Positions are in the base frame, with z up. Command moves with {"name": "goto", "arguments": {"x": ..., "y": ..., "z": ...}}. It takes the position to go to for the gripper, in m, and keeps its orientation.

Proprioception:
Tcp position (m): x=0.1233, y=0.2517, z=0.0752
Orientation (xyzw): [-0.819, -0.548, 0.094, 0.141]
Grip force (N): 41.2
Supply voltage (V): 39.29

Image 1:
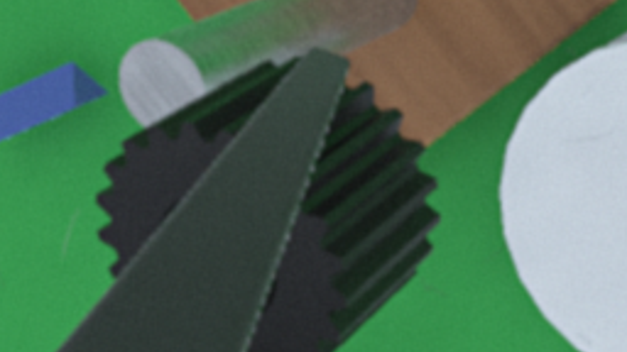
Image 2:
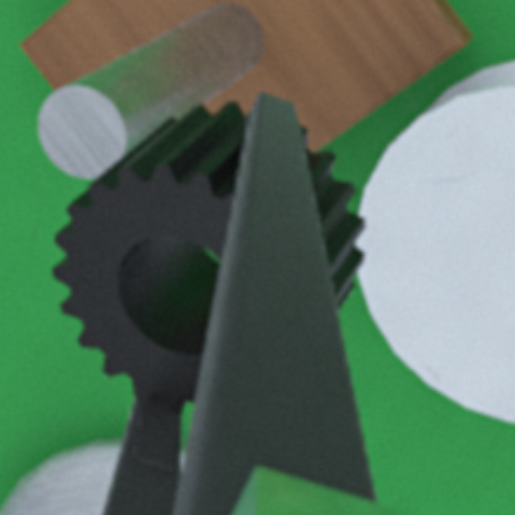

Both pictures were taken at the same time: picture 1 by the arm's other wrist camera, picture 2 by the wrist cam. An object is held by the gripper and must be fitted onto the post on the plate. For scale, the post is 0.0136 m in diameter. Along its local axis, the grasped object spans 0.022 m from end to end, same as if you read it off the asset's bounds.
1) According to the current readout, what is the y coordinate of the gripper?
0.2517 m
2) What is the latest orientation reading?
[-0.819, -0.548, 0.094, 0.141]
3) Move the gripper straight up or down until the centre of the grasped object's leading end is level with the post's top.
{"name": "goto", "arguments": {"x": 0.1233, "y": 0.2517, "z": 0.0733}}
